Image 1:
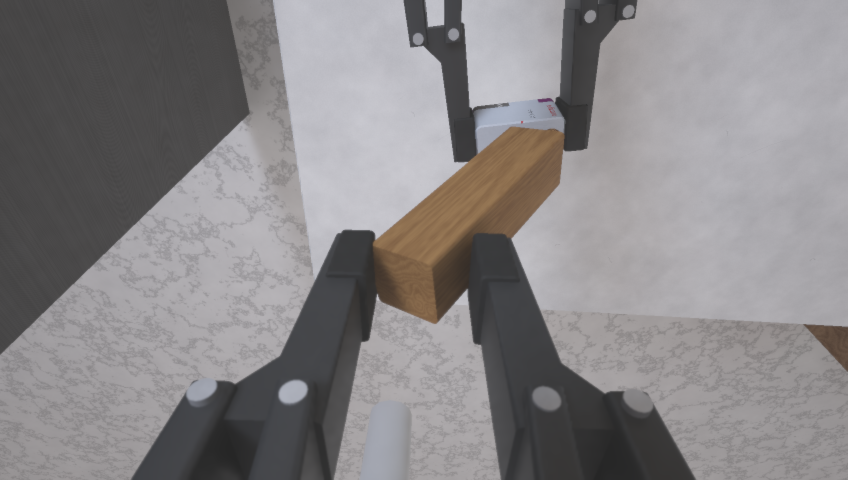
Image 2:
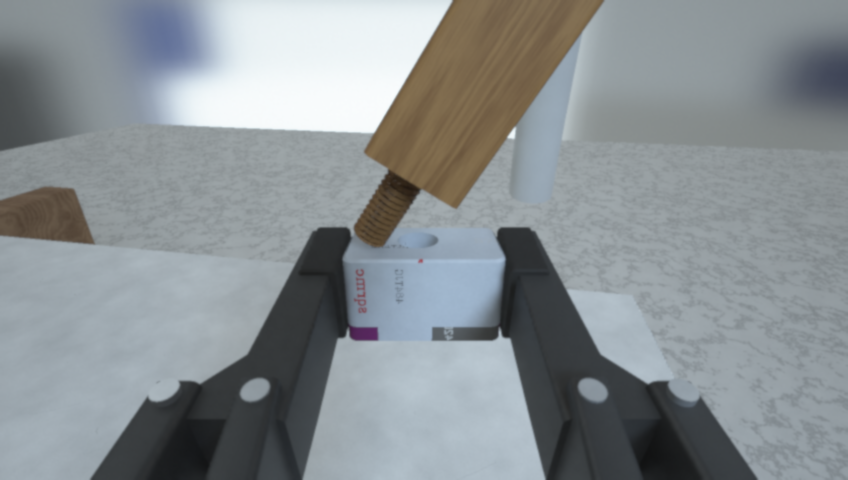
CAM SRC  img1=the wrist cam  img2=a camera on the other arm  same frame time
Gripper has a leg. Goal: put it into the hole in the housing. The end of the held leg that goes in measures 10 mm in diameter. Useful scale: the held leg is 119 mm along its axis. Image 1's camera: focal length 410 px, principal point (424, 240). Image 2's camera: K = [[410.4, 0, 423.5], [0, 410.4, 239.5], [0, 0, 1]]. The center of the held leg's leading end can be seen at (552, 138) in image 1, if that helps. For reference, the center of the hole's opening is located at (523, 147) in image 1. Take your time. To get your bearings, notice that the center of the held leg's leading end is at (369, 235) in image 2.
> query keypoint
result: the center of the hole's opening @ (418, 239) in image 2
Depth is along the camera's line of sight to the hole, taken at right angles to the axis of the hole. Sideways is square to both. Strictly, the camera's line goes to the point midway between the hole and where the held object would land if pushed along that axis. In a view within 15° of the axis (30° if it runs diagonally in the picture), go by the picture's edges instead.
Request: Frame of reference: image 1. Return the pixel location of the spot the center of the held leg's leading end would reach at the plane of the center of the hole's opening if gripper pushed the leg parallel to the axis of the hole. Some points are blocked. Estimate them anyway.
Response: (551, 135)

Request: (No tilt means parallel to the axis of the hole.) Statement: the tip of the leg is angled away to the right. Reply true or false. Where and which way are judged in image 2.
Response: false

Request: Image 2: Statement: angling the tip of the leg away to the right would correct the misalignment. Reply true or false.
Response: true

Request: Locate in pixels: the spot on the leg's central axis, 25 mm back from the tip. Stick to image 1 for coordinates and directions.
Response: (532, 158)

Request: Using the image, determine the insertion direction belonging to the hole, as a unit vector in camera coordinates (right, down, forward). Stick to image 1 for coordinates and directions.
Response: [0.02, -0.64, 0.77]

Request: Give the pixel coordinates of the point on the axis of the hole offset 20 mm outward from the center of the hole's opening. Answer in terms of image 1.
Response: (530, 168)

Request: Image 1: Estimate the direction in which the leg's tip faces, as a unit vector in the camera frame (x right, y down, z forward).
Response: [0.56, -0.50, 0.66]

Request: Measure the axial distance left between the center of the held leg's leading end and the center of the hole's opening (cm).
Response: 0.33 cm

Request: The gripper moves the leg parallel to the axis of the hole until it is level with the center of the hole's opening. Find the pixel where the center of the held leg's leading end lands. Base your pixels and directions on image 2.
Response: (369, 247)

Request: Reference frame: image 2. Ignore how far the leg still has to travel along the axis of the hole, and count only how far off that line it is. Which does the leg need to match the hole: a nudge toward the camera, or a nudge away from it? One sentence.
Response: It needs a nudge away from the camera.

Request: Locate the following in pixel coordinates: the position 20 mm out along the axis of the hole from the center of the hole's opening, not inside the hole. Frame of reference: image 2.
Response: (417, 169)

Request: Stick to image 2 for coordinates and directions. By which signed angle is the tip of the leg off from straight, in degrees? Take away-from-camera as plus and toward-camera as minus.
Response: +9°

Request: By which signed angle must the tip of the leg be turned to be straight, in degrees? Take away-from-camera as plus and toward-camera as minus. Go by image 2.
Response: -9°

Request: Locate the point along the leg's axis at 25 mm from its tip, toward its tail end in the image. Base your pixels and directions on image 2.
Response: (418, 158)

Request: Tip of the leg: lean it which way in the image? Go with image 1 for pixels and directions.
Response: Left

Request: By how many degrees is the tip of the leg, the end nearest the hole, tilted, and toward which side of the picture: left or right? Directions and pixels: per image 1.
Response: 27° to the right
